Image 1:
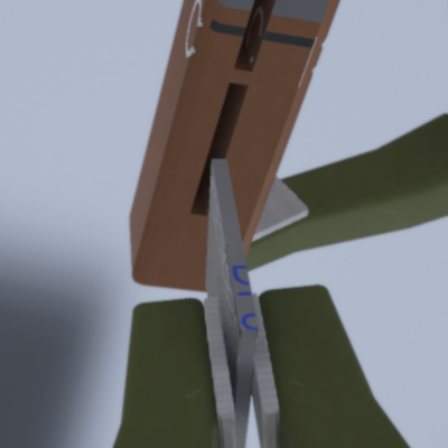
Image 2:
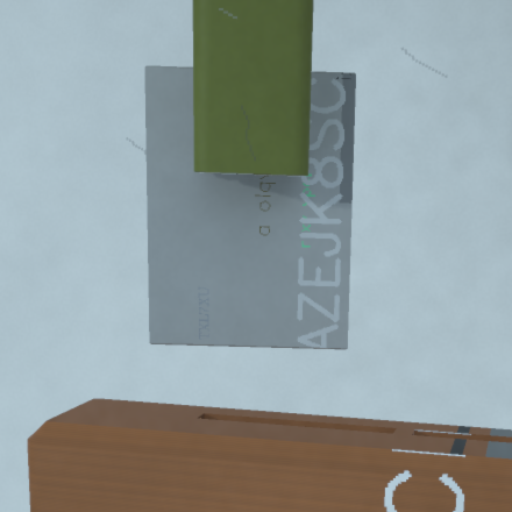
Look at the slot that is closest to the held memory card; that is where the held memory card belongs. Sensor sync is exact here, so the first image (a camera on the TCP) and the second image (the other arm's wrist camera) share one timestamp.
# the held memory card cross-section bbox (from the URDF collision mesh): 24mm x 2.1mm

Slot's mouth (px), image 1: (217, 153)
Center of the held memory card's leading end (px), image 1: (215, 223)
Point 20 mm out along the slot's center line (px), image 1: (232, 242)
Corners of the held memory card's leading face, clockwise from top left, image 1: (211, 158), (226, 157), (218, 281), (205, 282)
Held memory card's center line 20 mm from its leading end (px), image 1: (231, 323)
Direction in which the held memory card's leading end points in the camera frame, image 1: [-0.07, -0.65, 0.75]
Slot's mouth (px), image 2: (295, 423)
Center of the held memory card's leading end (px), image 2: (249, 345)
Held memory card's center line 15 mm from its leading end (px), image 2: (250, 221)
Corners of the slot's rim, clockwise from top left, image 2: (196, 418), (204, 413), (396, 428), (393, 433)
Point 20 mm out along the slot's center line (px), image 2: (299, 260)
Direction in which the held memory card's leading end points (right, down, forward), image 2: [-0.03, 0.97, 0.24]
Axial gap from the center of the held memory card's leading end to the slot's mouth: 9.3 mm
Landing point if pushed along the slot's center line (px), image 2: (248, 419)
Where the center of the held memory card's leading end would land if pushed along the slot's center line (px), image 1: (209, 184)

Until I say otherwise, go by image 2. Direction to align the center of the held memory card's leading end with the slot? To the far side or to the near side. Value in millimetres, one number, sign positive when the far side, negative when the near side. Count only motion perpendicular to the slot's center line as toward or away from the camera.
-1.3

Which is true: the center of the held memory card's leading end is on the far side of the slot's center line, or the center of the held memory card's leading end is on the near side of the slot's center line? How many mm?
Far side, 1.3 mm

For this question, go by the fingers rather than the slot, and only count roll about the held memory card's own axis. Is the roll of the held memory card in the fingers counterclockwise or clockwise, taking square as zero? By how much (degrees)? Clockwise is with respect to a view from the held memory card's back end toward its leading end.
Clockwise, 5 degrees

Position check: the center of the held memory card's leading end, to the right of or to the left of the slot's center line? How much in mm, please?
Left, 5.8 mm

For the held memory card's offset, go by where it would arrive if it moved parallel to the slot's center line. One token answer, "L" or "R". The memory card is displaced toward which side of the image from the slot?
L

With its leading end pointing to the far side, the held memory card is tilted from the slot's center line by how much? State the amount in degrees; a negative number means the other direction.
0

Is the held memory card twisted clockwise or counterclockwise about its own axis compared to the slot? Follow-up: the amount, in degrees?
Counterclockwise, 12 degrees
